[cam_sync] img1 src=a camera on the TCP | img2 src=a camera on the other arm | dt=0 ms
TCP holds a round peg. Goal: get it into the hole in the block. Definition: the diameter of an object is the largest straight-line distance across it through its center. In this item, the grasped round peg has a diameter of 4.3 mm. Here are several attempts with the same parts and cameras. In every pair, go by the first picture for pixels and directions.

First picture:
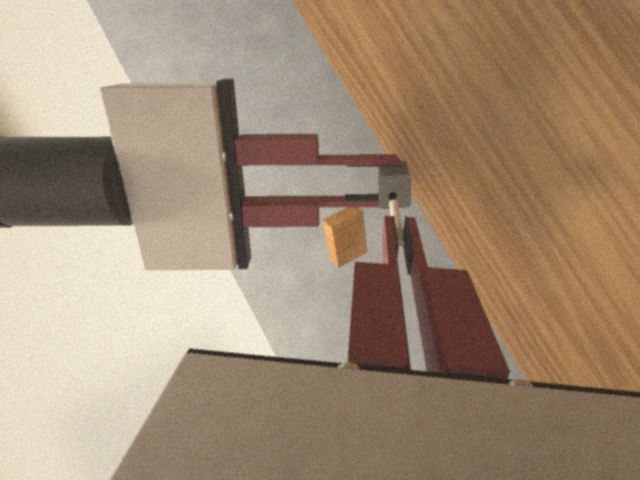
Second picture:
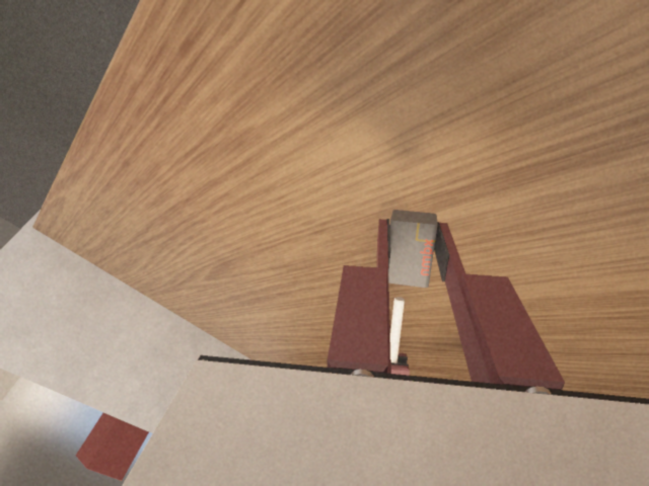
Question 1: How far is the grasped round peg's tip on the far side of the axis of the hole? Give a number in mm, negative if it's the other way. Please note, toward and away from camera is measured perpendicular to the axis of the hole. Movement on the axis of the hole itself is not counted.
0.0
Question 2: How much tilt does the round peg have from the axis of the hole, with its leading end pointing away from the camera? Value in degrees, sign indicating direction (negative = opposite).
0
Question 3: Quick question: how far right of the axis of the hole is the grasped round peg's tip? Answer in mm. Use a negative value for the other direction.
0.0
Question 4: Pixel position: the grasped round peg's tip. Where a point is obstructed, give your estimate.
(393, 203)
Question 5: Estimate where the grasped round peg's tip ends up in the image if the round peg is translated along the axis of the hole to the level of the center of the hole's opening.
(392, 196)
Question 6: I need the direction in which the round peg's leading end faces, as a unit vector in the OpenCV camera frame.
[0.10, -0.46, 0.88]

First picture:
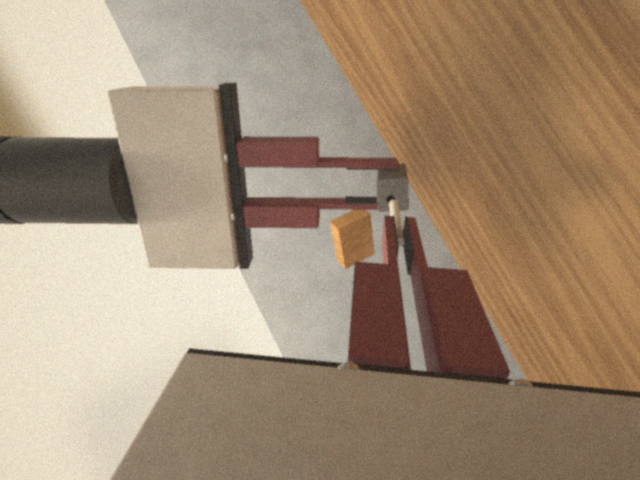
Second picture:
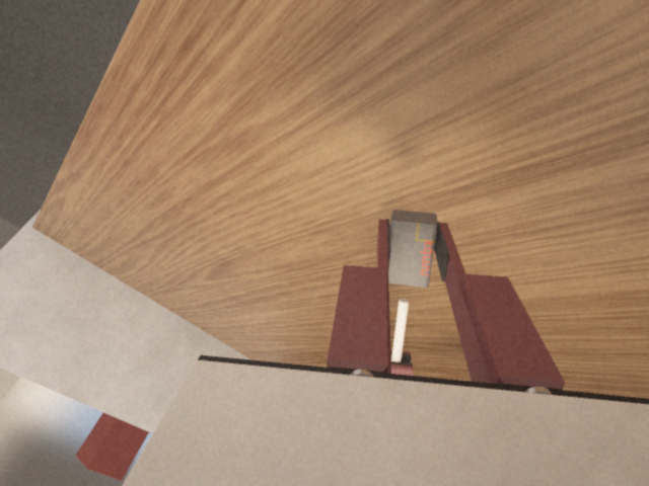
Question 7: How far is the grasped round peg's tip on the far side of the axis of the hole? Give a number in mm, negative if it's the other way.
-2.0
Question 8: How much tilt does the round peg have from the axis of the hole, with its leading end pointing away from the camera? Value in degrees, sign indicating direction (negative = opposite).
0
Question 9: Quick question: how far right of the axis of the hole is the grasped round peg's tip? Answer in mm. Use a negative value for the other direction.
1.5
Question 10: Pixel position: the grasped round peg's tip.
(393, 203)
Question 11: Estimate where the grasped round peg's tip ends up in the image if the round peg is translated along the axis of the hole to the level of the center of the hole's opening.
(393, 195)
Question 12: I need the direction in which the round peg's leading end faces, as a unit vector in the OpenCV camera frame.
[0.10, -0.46, 0.88]
